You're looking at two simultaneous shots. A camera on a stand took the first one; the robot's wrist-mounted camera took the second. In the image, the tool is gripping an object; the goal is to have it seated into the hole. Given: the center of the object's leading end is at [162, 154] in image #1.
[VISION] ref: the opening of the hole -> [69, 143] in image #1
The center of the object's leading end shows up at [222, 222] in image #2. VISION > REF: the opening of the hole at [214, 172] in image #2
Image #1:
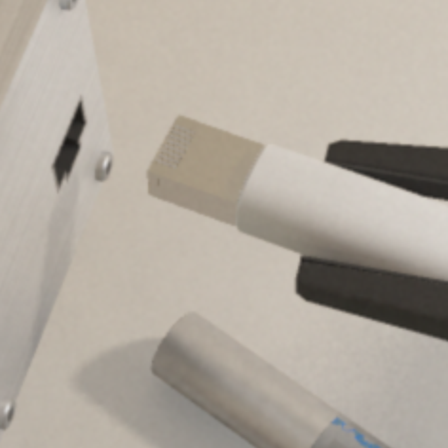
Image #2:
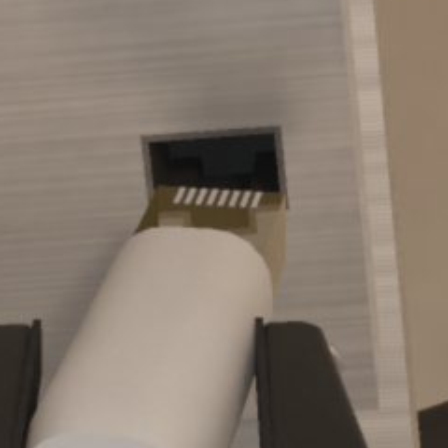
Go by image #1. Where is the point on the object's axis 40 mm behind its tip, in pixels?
[405, 241]

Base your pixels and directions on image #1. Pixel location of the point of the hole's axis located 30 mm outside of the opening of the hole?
[252, 190]

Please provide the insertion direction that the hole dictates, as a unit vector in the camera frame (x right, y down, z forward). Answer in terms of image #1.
[-0.95, -0.23, 0.20]

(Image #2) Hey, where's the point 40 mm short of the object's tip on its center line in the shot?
[131, 438]

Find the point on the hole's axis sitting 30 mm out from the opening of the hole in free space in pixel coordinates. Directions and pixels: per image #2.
[190, 301]

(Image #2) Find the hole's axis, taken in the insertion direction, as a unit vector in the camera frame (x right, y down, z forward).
[0.06, -0.21, 0.98]

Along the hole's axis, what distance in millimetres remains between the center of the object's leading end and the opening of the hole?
15 mm

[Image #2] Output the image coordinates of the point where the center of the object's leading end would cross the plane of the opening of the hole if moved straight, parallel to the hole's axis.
[232, 163]

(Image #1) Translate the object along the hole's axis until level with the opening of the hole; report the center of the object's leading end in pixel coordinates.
[72, 131]

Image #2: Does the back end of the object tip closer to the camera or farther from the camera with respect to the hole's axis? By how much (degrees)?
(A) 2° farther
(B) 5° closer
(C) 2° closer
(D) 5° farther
A

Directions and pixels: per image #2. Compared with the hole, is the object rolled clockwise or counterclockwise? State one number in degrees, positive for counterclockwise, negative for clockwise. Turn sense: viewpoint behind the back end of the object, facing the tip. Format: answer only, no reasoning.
-5

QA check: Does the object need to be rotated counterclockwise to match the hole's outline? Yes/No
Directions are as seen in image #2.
Yes

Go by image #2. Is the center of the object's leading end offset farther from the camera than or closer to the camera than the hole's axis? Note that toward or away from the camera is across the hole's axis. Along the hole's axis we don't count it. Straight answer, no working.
Closer

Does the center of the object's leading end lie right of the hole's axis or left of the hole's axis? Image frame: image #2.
Right

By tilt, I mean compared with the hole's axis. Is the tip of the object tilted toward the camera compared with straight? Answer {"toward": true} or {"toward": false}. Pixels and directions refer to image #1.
{"toward": false}

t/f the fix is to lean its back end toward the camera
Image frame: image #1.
false
